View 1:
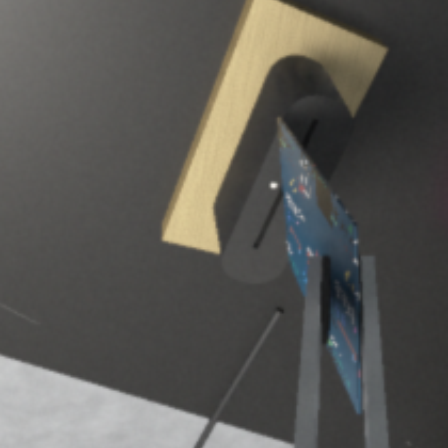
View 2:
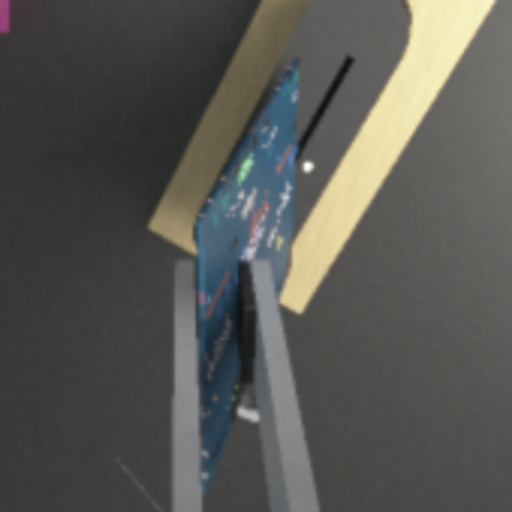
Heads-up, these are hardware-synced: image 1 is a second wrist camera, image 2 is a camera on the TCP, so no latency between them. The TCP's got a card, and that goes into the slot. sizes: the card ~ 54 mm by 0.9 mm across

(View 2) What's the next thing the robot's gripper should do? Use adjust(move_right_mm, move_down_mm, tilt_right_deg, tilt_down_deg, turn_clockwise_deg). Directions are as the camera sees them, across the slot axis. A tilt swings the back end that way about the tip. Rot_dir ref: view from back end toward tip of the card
adjust(-0.7, -1.1, 2, -10, 26)
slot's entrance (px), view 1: (283, 187)
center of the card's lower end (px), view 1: (284, 194)
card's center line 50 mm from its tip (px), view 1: (320, 259)
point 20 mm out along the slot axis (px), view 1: (294, 218)
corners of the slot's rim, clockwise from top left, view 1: (313, 118), (319, 120), (258, 249), (252, 247)
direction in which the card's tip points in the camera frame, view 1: [-0.27, -0.48, 0.84]
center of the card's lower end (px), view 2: (293, 168)
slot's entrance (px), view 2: (294, 158)
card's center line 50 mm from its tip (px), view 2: (249, 266)
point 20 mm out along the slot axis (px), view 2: (282, 177)
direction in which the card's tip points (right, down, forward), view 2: [0.27, -0.50, 0.82]
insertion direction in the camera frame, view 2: [0.24, -0.36, 0.90]
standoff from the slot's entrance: 5.8 mm
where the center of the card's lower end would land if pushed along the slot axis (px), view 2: (296, 162)
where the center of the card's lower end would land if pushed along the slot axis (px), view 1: (281, 185)
